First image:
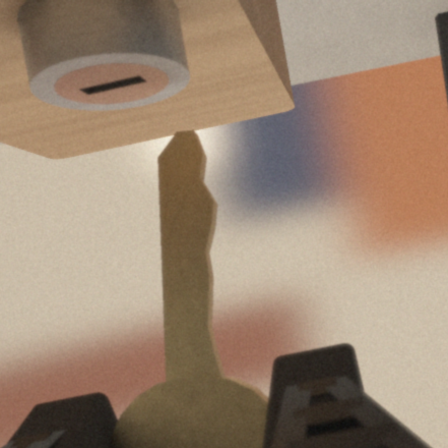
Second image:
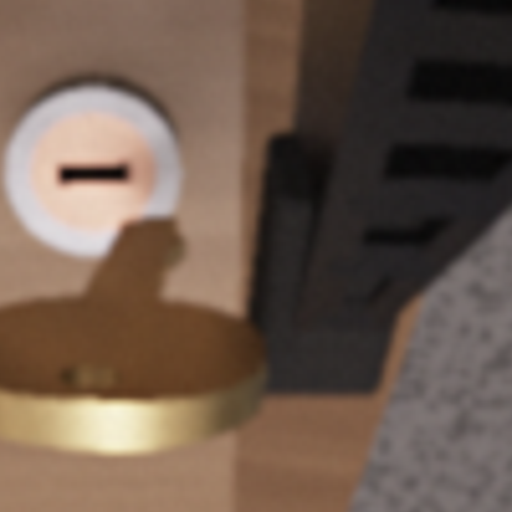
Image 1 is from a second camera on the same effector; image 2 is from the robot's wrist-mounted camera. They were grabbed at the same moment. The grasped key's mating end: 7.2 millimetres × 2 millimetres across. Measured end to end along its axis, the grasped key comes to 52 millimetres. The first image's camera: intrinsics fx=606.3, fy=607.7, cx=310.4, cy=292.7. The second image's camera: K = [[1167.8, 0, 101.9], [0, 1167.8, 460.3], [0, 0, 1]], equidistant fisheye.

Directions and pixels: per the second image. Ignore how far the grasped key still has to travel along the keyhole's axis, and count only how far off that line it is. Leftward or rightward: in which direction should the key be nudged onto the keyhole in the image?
Leftward
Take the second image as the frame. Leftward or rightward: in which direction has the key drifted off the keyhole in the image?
Rightward
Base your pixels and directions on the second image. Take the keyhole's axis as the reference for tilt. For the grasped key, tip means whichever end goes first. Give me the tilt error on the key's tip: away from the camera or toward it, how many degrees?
Away from the camera, 6.3°
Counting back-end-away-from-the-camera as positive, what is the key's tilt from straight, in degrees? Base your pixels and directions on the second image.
-6.3 degrees
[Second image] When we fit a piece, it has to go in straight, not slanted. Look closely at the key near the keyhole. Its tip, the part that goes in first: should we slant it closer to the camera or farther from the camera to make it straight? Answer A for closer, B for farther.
A
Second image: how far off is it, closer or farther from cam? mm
farther, 2.9 mm
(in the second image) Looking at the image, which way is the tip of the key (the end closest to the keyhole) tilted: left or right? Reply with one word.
right
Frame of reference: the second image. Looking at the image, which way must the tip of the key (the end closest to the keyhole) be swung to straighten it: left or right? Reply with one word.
left
